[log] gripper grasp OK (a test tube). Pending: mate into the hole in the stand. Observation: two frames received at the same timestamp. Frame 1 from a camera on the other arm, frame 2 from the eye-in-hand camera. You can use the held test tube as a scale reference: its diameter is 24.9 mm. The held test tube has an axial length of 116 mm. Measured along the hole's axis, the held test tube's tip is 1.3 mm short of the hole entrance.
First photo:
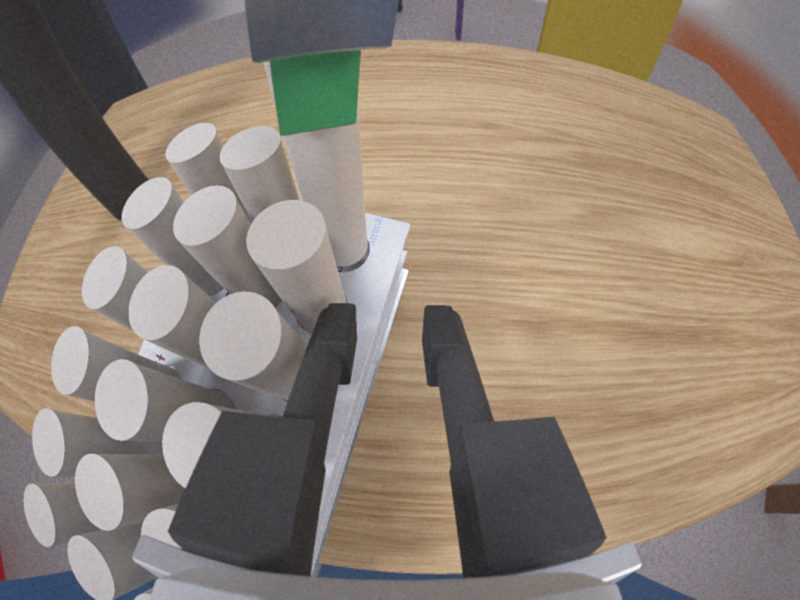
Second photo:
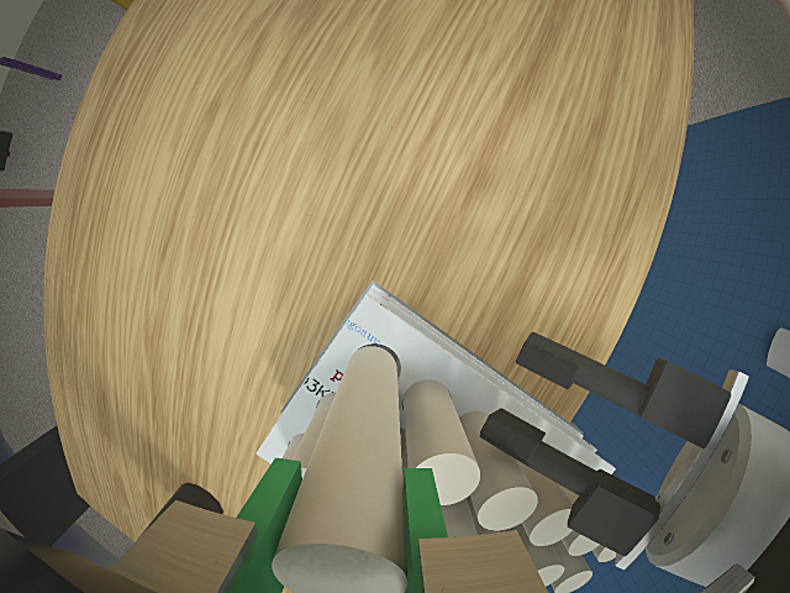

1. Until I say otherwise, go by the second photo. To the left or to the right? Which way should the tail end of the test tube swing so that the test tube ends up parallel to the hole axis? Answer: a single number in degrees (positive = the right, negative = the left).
0

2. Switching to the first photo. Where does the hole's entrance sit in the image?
(344, 249)

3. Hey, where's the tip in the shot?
(343, 245)

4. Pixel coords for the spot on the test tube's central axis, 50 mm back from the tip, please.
(330, 178)

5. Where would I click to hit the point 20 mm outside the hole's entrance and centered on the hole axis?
(339, 227)

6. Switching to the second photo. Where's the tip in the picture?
(372, 369)

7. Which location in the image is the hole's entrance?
(375, 368)

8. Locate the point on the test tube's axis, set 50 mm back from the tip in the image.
(364, 418)

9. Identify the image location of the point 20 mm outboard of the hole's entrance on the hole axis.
(372, 384)

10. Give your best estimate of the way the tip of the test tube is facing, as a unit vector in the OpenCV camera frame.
[-0.01, -0.13, 0.99]

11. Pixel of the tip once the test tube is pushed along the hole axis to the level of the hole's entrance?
(372, 368)

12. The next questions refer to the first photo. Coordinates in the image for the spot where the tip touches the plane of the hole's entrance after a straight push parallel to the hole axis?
(343, 247)

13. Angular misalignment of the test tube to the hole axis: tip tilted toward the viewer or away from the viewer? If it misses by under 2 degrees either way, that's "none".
none
